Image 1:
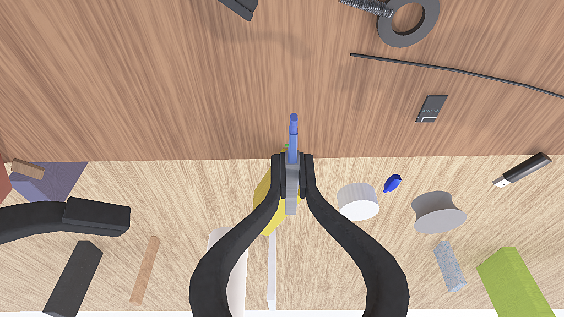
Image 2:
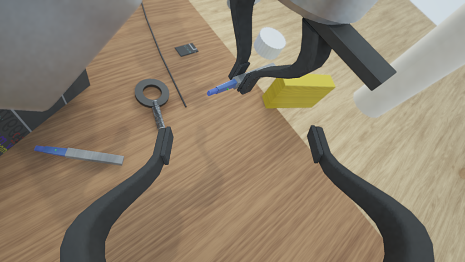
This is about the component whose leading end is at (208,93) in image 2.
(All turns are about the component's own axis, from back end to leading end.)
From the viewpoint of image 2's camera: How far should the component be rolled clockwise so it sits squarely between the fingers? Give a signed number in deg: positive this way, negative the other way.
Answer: -1

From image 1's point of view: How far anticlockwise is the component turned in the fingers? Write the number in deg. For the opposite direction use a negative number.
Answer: -1
